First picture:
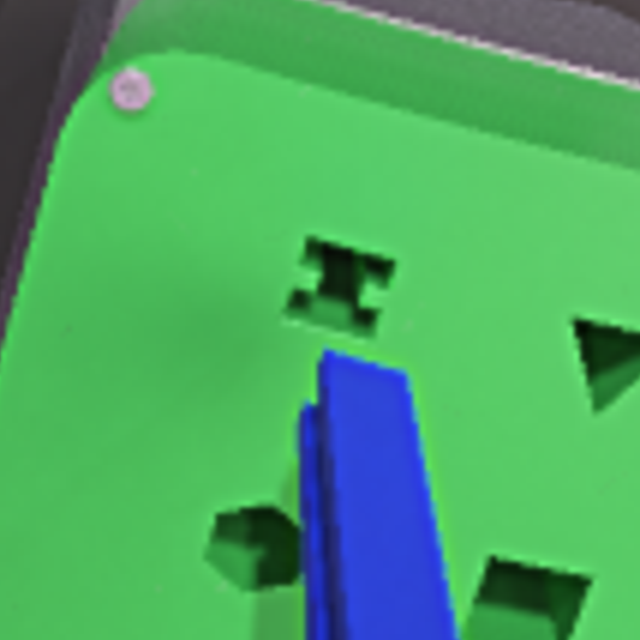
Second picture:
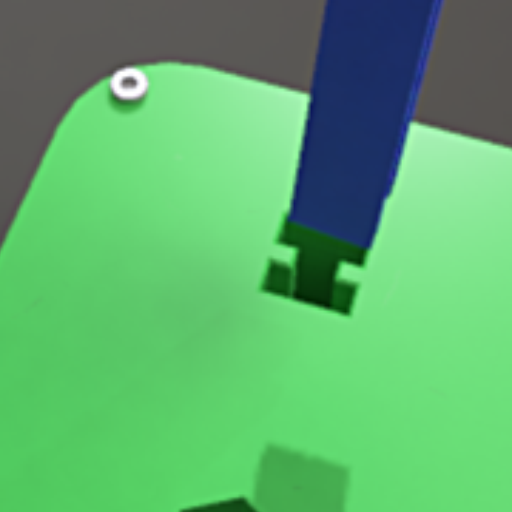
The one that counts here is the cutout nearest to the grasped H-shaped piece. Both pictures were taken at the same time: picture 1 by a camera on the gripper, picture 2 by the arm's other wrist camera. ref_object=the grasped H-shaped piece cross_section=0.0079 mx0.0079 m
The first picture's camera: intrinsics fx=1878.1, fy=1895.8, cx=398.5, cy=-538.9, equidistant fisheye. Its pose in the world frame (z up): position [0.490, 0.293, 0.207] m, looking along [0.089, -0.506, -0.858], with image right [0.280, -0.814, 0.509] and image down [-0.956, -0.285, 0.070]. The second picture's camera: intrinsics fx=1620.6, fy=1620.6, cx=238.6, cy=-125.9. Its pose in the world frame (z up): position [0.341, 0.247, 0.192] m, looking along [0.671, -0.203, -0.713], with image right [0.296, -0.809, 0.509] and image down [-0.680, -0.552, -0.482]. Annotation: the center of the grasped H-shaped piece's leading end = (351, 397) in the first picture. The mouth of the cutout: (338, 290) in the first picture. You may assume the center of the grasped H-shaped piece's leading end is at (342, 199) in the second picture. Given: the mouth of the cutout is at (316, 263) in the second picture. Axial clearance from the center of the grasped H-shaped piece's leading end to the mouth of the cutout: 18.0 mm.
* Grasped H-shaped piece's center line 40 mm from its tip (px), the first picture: (377, 619)
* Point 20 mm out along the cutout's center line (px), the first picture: (337, 366)
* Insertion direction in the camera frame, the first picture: [-0.02, 0.08, 1.00]
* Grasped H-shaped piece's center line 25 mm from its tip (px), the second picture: (379, 31)
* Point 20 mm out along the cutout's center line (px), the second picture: (329, 149)
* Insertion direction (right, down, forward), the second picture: [-0.03, 0.70, 0.72]
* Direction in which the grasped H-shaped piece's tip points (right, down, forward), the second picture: [-0.07, 0.68, 0.73]
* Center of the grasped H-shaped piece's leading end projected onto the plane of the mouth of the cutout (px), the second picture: (329, 299)
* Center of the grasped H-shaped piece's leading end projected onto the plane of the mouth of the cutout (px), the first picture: (351, 327)

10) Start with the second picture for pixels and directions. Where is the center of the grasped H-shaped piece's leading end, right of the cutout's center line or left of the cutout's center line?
Right

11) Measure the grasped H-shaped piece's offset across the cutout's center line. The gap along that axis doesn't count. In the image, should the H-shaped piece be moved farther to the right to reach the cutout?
No

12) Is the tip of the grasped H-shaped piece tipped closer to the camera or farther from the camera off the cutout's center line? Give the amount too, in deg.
Farther, 1 deg

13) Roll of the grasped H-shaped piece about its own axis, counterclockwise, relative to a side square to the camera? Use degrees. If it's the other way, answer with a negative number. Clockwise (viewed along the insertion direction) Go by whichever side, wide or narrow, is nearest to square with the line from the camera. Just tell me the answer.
-7

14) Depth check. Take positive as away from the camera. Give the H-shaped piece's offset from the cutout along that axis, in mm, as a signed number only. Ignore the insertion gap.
-4

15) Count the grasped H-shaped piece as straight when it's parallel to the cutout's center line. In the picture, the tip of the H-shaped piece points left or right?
left

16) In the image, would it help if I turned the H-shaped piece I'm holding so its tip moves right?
Yes

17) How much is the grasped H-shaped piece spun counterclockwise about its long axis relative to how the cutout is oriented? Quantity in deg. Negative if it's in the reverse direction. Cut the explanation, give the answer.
-3

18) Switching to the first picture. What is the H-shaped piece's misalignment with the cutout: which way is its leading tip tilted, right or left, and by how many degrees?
Left, 3 degrees

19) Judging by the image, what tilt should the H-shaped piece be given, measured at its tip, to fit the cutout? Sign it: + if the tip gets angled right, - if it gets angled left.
3°

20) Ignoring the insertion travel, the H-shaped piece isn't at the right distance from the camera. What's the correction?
Bring it closer to the camera.

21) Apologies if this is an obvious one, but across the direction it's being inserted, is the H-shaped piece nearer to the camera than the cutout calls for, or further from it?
further
